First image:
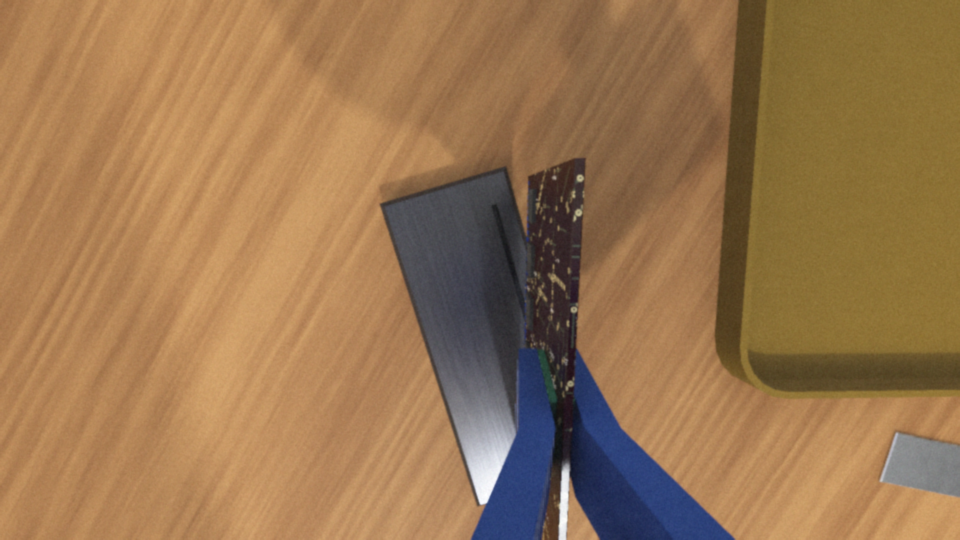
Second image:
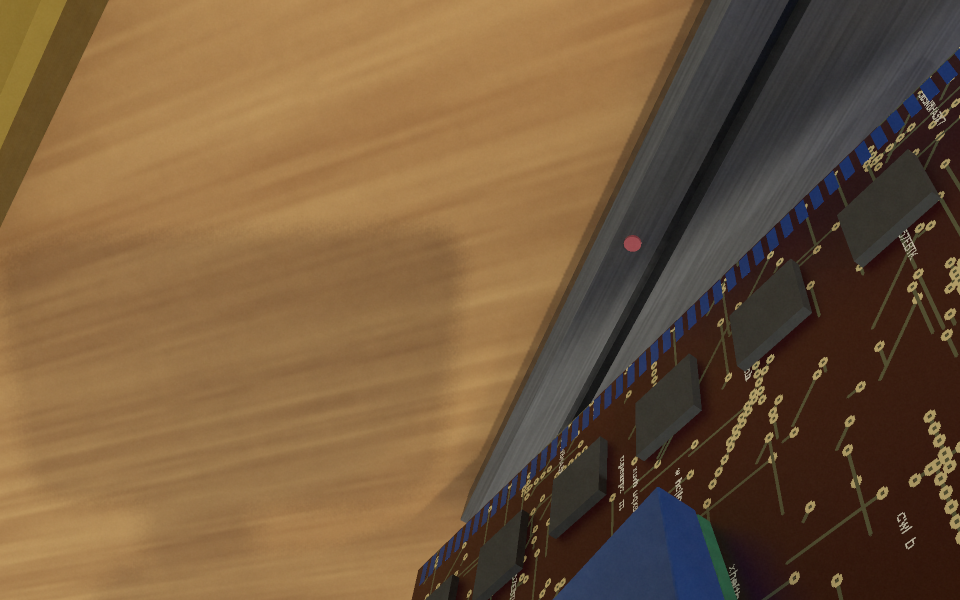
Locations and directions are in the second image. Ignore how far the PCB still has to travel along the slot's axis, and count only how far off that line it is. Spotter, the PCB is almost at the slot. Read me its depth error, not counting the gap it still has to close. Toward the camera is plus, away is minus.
-7 mm

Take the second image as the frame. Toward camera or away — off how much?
7 mm away from the camera.

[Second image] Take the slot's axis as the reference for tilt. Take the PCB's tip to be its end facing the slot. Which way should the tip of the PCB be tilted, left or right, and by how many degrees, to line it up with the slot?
Right, 6 degrees

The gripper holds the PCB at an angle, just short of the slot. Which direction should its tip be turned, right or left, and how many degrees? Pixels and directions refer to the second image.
Right, 6 degrees

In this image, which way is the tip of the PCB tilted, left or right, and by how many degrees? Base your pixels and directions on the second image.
Left, 6 degrees

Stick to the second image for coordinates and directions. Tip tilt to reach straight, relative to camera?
3° toward the camera.

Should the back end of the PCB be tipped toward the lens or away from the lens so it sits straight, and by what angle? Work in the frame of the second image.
Away from the lens, 3°

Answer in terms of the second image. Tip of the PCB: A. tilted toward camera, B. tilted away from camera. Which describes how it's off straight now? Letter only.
B

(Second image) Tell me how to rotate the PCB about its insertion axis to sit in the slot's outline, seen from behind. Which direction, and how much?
Counterclockwise, 16 degrees
